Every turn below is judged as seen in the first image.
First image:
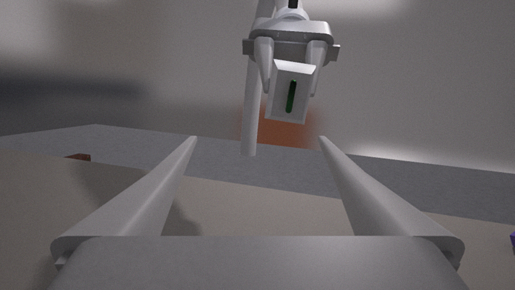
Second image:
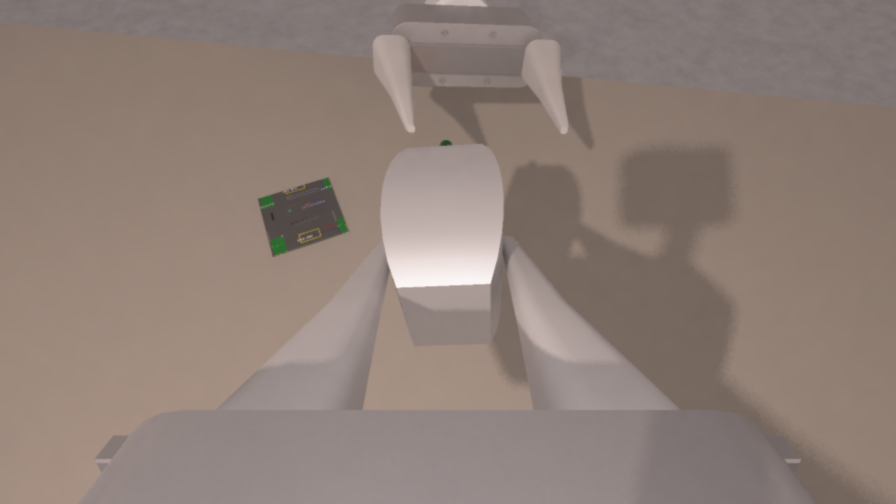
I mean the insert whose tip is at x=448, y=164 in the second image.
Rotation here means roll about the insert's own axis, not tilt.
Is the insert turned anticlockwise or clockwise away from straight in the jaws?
Clockwise
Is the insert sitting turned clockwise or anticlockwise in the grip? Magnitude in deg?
Clockwise, 4°
